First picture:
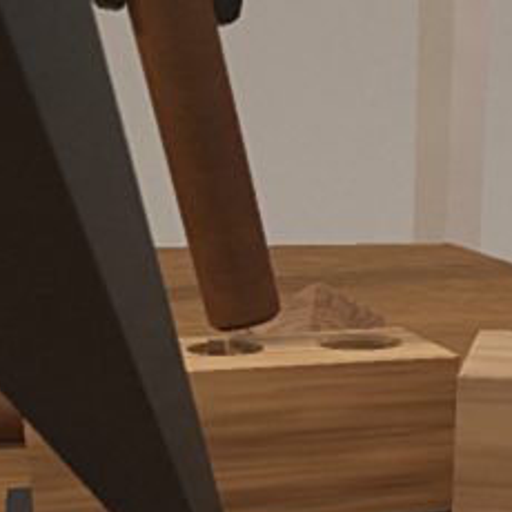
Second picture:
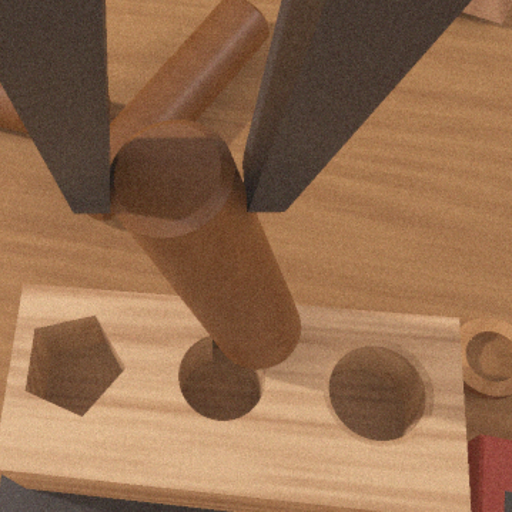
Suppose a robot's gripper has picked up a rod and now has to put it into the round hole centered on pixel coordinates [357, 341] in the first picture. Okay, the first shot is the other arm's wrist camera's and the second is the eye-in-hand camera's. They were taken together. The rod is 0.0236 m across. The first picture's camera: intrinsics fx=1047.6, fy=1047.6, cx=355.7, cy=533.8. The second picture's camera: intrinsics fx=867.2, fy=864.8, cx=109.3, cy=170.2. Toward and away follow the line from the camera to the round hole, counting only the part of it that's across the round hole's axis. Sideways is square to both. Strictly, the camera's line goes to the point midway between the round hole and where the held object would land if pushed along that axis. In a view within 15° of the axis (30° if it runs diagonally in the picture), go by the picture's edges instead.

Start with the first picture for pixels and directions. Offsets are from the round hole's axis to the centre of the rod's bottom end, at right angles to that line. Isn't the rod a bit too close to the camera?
No
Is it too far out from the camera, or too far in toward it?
Too far out from the camera, 4.5 mm.
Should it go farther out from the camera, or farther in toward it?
Farther in toward the camera, 4.5 mm.
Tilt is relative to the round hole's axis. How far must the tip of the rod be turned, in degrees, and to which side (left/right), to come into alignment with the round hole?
12 degrees, left
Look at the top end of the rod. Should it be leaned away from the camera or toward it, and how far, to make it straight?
Away from the camera, 4 degrees
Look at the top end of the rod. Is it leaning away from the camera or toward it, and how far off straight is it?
Toward the camera, 4 degrees
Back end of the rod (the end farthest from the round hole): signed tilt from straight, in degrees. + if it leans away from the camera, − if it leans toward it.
-4°
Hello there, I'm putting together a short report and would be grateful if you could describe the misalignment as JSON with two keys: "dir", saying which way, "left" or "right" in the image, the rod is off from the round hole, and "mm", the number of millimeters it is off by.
{"dir": "left", "mm": 34.9}
